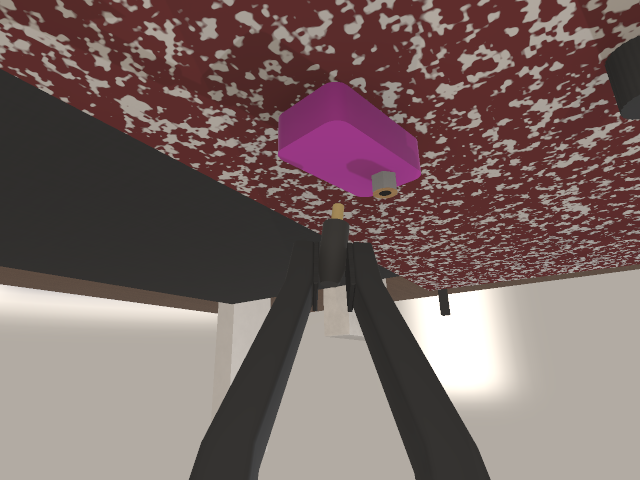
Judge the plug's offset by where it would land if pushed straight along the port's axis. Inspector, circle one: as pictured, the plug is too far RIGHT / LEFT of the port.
Left
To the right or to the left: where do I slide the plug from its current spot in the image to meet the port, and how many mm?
To the right, 22.1 mm
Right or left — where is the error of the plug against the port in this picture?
Left
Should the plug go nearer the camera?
Yes
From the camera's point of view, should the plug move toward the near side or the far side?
Toward the near side.
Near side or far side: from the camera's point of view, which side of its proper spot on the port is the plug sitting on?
Far side
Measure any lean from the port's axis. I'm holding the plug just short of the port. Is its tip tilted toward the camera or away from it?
Away from the camera.
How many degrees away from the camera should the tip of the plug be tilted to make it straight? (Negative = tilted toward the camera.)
-8°
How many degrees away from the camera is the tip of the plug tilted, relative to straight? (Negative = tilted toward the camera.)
8°
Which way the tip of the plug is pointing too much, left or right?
It points too much to the right.
